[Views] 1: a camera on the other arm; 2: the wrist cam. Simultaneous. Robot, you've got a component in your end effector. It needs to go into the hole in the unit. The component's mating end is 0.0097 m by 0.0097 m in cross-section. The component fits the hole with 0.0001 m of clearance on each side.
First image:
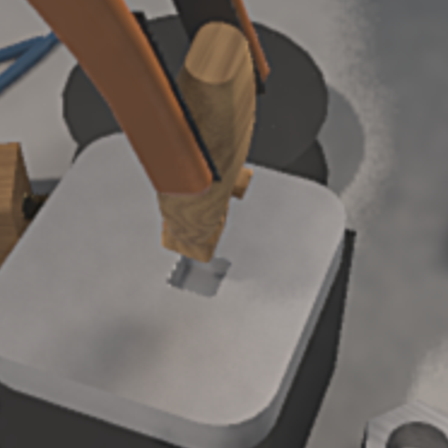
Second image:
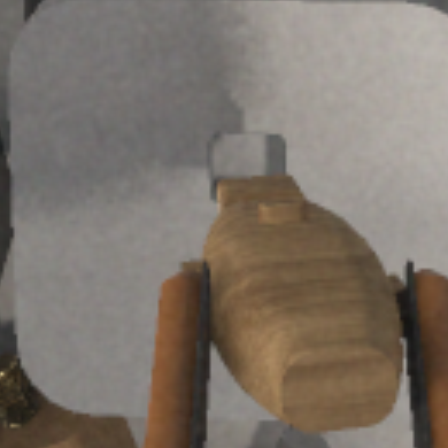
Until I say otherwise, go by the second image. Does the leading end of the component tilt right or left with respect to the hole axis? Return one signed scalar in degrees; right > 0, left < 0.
-9
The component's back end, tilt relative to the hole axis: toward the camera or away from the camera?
toward
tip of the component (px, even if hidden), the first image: (193,235)
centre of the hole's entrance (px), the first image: (199,272)
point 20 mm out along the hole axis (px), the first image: (195,202)
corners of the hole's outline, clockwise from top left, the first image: (185,247), (231,261), (213,298), (165,283)
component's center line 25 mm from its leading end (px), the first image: (202,162)
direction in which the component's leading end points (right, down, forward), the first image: [-0.13, 0.39, 0.91]
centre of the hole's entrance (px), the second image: (247,169)
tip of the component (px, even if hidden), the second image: (256,214)
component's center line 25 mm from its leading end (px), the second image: (288,281)
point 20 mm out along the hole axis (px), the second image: (238,241)
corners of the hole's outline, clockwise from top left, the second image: (210,133), (284,135), (284,204), (210,203)
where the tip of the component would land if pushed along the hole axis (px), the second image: (261,168)
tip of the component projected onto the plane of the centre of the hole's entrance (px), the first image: (196,279)
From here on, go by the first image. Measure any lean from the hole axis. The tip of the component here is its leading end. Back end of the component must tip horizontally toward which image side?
Left
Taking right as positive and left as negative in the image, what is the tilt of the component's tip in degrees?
-5°
